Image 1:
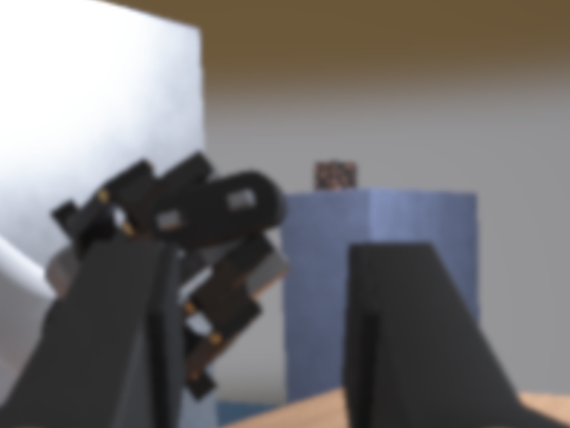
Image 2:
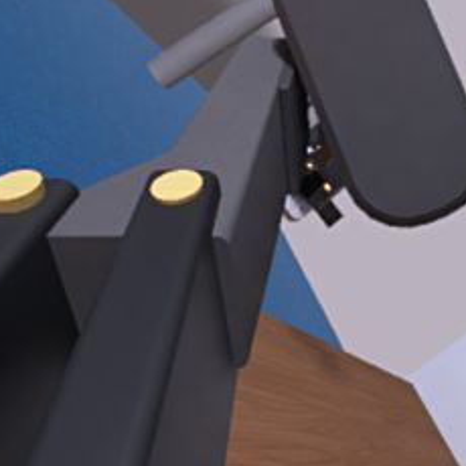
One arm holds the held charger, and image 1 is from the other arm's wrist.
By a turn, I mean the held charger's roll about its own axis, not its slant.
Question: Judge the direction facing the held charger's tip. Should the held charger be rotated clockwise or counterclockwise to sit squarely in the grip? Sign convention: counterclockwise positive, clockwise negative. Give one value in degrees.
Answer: 22
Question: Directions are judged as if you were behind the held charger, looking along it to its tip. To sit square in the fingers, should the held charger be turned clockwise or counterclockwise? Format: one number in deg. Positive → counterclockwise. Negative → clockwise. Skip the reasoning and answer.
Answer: -22
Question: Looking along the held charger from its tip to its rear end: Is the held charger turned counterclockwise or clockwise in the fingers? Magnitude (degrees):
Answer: 22° clockwise
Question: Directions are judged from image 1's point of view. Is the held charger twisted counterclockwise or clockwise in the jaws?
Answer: Clockwise
